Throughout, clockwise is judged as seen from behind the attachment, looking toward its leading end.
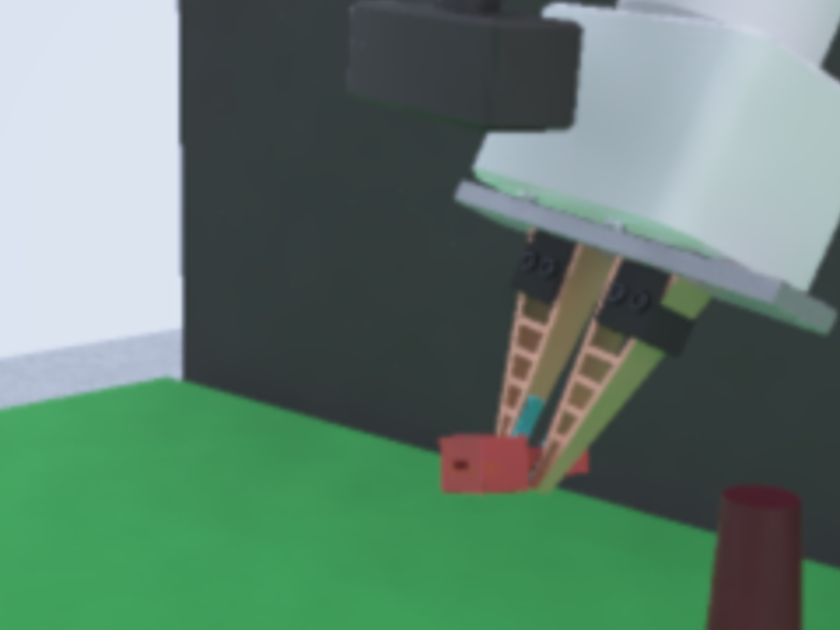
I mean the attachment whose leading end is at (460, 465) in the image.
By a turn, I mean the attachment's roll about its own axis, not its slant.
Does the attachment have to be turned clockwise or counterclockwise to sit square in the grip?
Counterclockwise

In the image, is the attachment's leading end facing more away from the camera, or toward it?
Toward
